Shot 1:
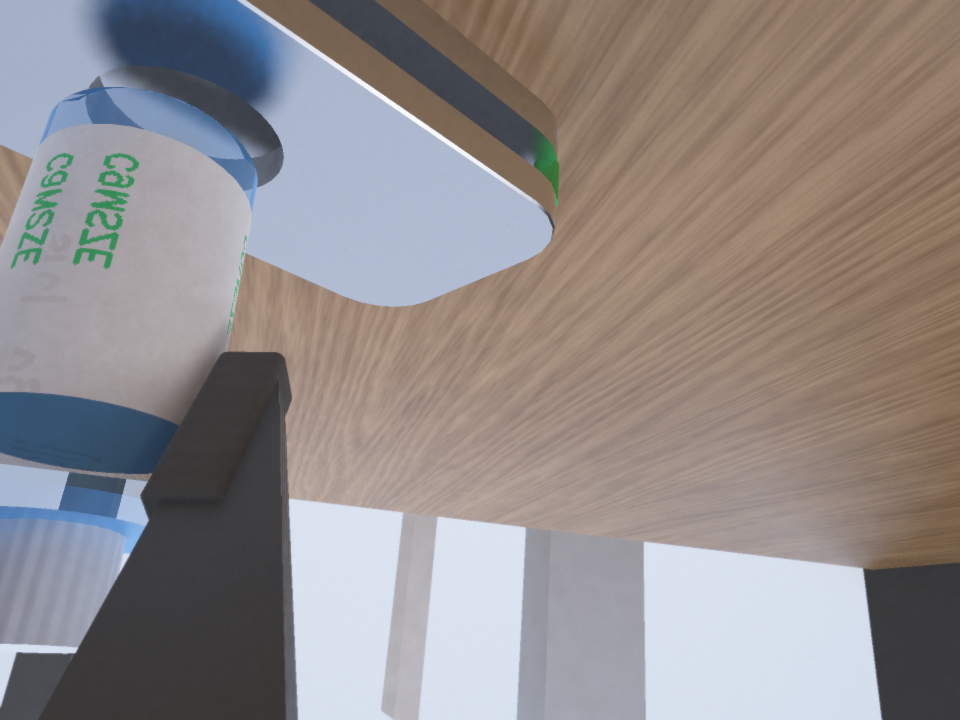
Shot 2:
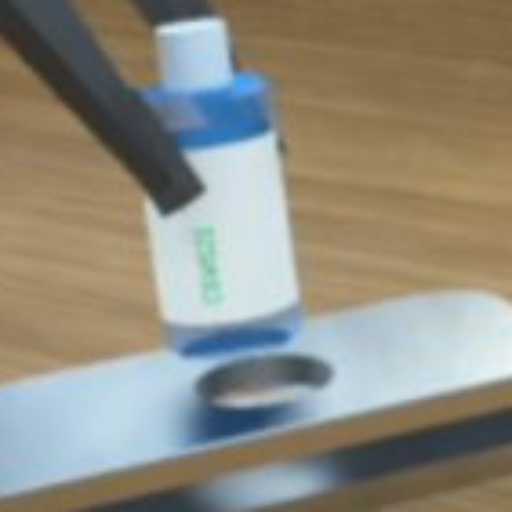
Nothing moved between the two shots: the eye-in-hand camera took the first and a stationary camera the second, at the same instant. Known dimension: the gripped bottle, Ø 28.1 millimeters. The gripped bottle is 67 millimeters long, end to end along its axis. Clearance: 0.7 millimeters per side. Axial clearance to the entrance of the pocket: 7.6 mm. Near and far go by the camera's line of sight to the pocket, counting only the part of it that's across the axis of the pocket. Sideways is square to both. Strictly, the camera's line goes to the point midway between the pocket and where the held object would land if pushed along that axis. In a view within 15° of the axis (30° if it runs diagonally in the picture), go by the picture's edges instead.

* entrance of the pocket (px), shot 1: (188, 136)
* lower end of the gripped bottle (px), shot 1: (160, 152)
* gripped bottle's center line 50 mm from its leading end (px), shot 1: (70, 485)
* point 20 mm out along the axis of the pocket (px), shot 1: (158, 246)
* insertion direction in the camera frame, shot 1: [0.07, -0.93, 0.37]
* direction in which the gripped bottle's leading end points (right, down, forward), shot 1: [0.01, -0.90, 0.44]
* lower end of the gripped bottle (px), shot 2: (235, 344)
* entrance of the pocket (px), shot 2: (264, 379)
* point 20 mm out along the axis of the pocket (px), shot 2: (254, 289)
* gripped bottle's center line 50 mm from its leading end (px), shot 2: (201, 110)
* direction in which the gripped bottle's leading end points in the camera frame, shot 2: [0.11, 0.97, 0.20]
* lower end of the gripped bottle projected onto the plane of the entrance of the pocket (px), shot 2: (239, 378)
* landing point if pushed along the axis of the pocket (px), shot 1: (172, 111)

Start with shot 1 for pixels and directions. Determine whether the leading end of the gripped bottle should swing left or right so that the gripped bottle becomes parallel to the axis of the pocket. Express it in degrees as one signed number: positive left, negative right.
-1

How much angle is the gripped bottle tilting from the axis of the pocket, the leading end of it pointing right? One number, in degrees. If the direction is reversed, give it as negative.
-1

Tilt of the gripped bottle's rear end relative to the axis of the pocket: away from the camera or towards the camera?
towards

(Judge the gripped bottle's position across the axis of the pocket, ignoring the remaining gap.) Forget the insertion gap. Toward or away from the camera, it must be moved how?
Away from the camera

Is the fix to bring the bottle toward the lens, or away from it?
Away from the lens, 4.8 mm.

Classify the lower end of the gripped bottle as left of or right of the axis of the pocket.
left

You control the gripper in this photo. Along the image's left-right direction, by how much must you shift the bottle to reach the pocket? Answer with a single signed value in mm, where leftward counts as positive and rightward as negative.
-3.1 mm

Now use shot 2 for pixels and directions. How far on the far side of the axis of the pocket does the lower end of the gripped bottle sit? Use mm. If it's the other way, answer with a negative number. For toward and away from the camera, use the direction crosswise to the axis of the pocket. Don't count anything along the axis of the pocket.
2.5
